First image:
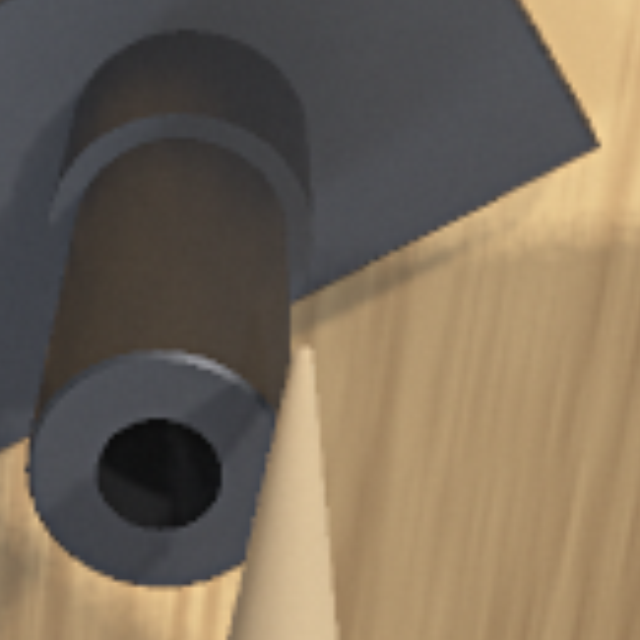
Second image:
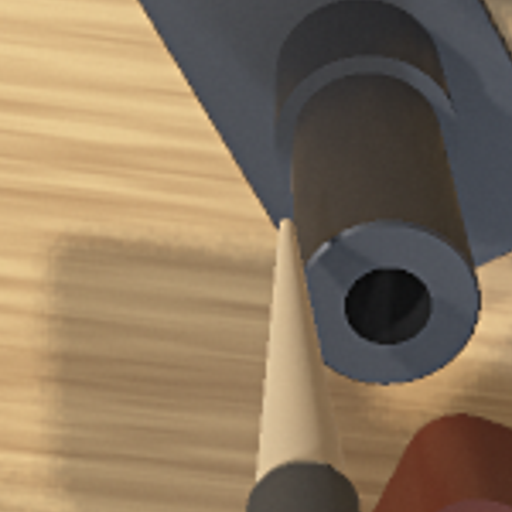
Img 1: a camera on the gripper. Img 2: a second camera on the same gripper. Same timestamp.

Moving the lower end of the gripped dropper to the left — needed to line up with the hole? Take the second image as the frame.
No
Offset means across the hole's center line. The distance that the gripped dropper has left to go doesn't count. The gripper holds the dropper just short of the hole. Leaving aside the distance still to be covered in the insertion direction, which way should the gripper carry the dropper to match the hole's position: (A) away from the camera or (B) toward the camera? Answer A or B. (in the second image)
A
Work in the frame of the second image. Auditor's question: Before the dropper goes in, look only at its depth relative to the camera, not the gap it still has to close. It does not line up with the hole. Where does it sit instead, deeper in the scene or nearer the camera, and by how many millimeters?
Nearer the camera, 9.8 mm
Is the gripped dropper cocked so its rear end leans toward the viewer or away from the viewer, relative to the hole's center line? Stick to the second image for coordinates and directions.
Away
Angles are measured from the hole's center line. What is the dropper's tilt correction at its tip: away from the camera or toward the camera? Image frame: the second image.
The tip needs 3° away from the camera.
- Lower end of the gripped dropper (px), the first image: x=302, y=355
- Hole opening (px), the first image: x=159, y=475
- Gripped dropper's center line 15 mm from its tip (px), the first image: x=292, y=498
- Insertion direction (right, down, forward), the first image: [0.03, -0.28, 0.96]
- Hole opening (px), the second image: x=388, y=306
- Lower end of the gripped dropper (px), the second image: x=286, y=225
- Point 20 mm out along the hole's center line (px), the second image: x=406, y=446
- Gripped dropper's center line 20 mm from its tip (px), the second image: x=295, y=369
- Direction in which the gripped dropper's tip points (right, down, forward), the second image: [-0.04, -0.34, 0.94]
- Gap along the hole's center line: 1.7 mm
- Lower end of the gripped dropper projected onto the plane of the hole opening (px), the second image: x=286, y=215
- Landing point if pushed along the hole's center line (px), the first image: x=302, y=341
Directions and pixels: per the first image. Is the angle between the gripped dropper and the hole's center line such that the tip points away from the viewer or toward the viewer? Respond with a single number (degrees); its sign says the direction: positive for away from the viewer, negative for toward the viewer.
-2
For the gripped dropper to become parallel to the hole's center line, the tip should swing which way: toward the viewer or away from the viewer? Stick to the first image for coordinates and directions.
Away
